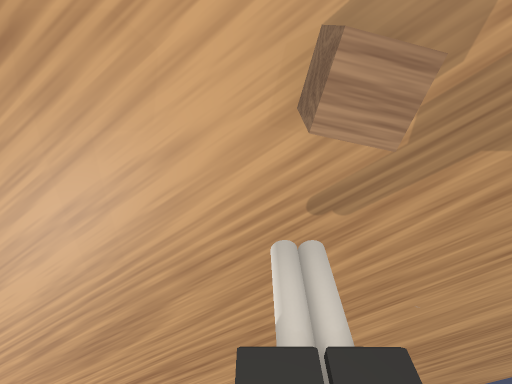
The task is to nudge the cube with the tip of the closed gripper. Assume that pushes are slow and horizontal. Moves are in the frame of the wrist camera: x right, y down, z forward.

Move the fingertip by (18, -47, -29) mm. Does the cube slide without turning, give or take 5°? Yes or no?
No

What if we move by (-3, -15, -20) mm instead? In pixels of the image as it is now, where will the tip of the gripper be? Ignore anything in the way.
(296, 216)

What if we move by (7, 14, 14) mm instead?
(307, 272)

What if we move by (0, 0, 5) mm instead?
(296, 245)

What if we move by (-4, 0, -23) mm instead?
(296, 263)
